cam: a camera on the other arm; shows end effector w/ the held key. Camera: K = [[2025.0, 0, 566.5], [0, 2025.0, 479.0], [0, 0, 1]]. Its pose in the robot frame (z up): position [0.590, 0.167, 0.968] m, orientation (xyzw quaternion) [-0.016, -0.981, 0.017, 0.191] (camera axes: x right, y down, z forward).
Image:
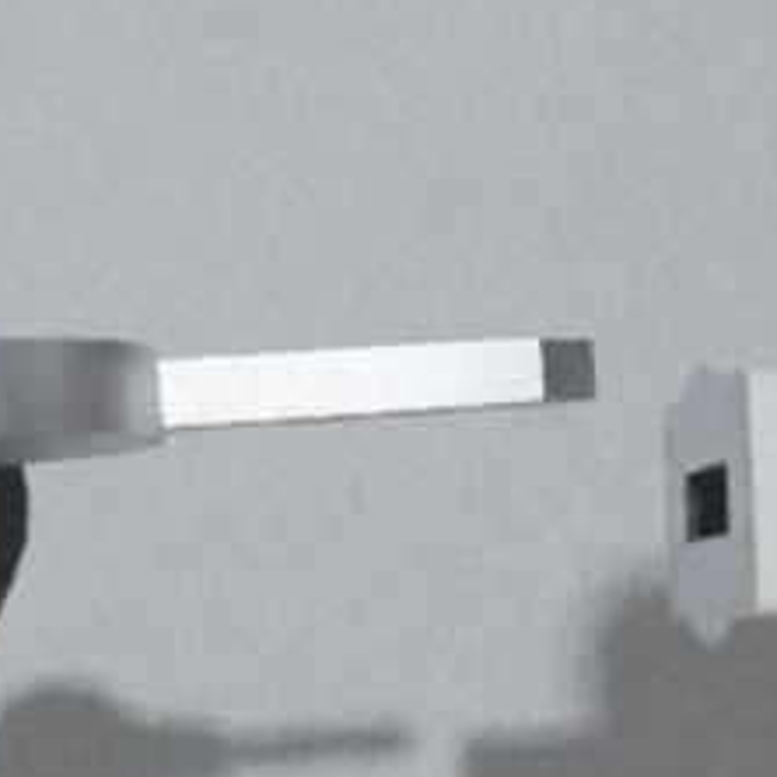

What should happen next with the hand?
Tilt the held key's rear end 3.2° toward the top of the picture, pivoting on its leading end. Turn it 3.2° anticlockwise, as seen from its rear end. Move the held key 6 mm toward the bottom of the picture. Then push it straight in.
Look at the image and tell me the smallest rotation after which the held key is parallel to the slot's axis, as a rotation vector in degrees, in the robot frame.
[-1, 0, -3]
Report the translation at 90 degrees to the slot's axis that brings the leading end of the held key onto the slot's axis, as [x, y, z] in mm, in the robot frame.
[0.0, 6.2, -0.2]
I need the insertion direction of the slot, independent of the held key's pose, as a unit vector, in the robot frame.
[-0.98, 0.01, 0.18]
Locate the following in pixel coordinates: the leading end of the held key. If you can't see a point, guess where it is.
(589,371)
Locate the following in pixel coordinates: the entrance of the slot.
(706,503)
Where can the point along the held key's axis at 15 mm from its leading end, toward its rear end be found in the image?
(260,393)
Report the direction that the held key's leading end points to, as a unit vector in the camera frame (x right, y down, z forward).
[0.97, -0.08, 0.21]
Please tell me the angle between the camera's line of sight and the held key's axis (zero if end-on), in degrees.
77.0°
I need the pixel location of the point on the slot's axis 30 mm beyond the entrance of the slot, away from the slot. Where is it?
(39,519)
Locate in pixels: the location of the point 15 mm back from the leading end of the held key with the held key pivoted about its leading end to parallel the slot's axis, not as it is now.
(259,374)
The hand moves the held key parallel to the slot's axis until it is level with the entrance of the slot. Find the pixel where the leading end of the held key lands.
(703,370)
